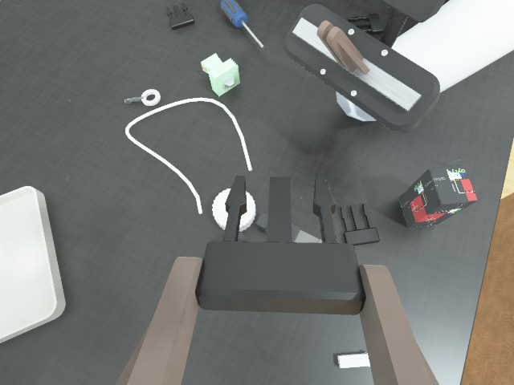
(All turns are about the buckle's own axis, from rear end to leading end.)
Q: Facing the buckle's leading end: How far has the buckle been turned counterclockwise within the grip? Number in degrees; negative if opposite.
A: -1.8
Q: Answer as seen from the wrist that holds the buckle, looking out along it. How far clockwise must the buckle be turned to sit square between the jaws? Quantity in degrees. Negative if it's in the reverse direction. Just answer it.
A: +1.8
